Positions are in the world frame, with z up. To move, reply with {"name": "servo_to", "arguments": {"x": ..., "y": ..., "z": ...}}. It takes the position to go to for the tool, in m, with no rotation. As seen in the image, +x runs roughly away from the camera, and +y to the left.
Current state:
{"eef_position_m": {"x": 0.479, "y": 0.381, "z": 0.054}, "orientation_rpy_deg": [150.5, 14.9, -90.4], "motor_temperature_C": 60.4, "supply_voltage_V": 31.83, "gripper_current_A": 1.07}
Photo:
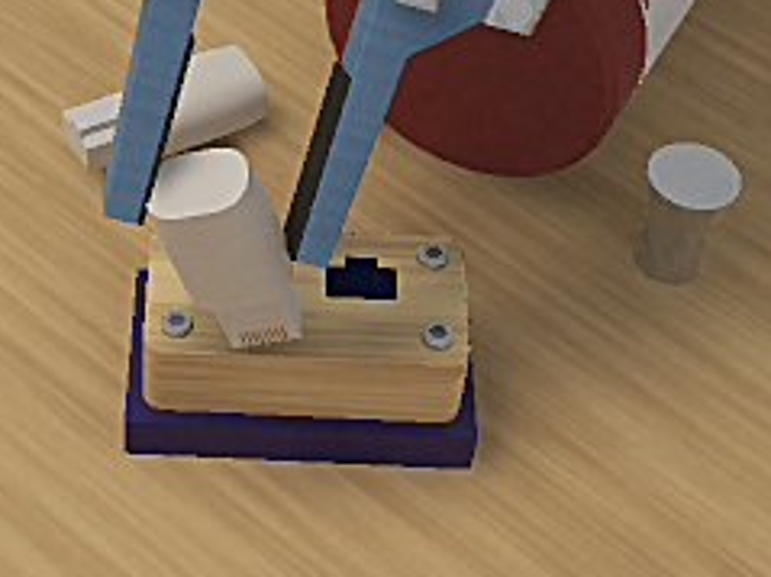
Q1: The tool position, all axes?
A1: {"x": 0.479, "y": 0.381, "z": 0.054}
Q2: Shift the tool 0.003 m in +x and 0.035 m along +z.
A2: {"name": "servo_to", "arguments": {"x": 0.482, "y": 0.381, "z": 0.089}}
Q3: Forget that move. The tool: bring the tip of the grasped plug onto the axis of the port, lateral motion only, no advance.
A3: {"name": "servo_to", "arguments": {"x": 0.492, "y": 0.365, "z": 0.054}}
